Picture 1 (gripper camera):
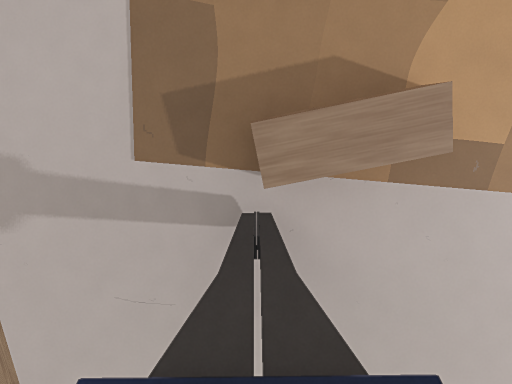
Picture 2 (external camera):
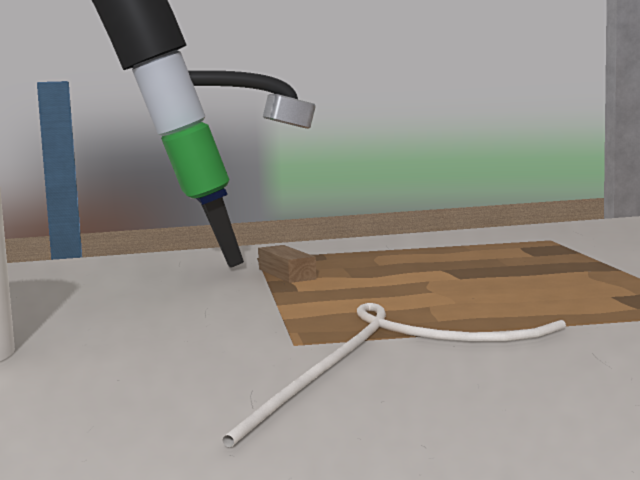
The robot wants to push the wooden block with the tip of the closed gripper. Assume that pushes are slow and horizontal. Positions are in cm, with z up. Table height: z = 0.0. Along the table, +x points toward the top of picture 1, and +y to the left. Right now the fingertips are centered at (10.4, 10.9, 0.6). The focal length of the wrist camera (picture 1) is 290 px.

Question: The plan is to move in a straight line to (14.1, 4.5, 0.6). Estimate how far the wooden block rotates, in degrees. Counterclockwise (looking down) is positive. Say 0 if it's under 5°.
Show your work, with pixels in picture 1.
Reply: The push goes from (256, 223) to (407, 142).
In picture 1, it goes mostly right.
The center of mass is at (345, 135).
The push's line passes below the center of mass.
Pushing right, below the center of mass, turns it counterclockwise.
Answer: 10

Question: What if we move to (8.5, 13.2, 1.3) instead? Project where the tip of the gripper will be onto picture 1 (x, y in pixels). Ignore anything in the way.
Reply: (206, 268)

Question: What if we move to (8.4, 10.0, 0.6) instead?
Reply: (274, 263)
